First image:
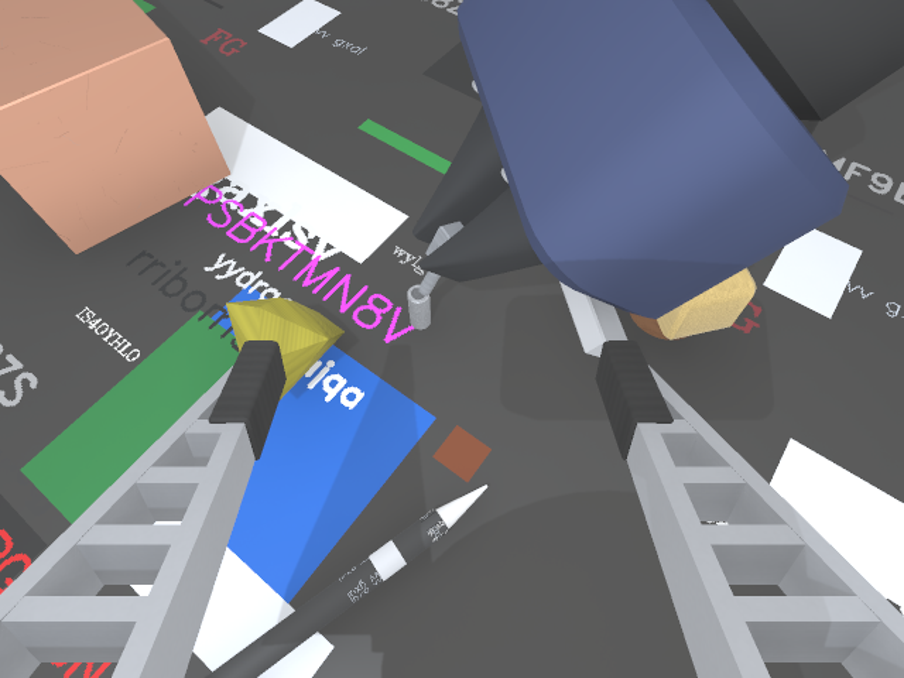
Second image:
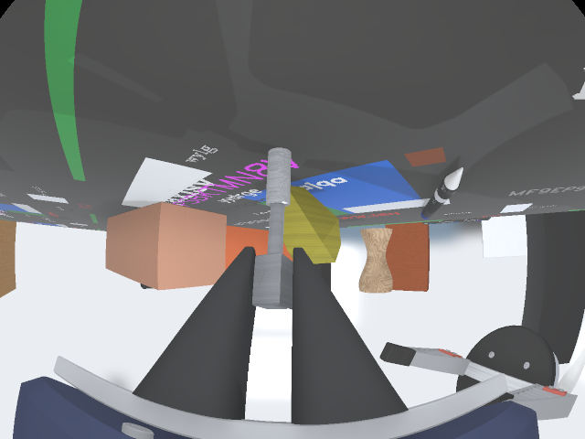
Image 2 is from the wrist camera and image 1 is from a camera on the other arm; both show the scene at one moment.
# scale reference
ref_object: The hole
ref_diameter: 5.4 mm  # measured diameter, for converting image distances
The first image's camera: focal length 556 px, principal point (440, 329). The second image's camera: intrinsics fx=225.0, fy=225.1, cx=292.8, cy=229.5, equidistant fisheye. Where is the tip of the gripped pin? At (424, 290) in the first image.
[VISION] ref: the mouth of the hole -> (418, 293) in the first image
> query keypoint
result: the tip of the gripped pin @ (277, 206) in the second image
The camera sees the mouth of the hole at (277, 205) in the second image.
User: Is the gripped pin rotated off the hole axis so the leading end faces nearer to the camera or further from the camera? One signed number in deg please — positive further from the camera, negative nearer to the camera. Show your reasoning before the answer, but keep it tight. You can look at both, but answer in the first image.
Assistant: Leading end at (424, 290)
10 mm back along its center line: (433, 274)
If it were straight, that would be at (423, 274)
The difference has a component of 0.9 px further from the camera
At about 2.33 px/mm, that's 0.9 / 2.33 = 0.4 mm
Its tail end leans asin(0.4 / 10) = 2° that way, so its leading end points nearer to the camera
So: -2
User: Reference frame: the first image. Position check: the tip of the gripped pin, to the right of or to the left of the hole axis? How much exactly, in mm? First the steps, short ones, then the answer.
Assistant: Leading end at (424, 290), hole at (418, 293)
Gap along the axis ≈ 1.1 mm
Pushed straight in, it lands at (424, 292)
Its miss has a component of 6.2 px to the right
Scale that way ≈ 2.72 px/mm
Offset = 6.2 / 2.72 = 2.3 mm
So: 2.3 mm right
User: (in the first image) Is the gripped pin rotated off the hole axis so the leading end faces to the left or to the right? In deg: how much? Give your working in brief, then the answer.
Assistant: Leading end at (424, 290)
10 mm back along its center line: (433, 274)
If it were straight, that would be at (423, 274)
The difference has a component of 10.5 px to the right
At about 2.85 px/mm, that's 10.5 / 2.85 = 3.7 mm
Its tail end leans asin(3.7 / 10) = 22° that way, so its leading end points to the left
So: 22° left
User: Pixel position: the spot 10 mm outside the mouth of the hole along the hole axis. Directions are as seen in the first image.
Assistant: (416, 277)
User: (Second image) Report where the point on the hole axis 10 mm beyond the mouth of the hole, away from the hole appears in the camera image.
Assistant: (277, 234)
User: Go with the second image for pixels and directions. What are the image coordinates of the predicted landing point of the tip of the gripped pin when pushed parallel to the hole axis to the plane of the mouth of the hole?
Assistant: (277, 203)
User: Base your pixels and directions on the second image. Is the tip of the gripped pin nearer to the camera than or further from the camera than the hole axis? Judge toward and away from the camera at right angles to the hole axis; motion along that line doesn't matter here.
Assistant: Nearer
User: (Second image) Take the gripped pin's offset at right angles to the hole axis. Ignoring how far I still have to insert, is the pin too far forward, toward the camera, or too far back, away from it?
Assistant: It's too far forward.
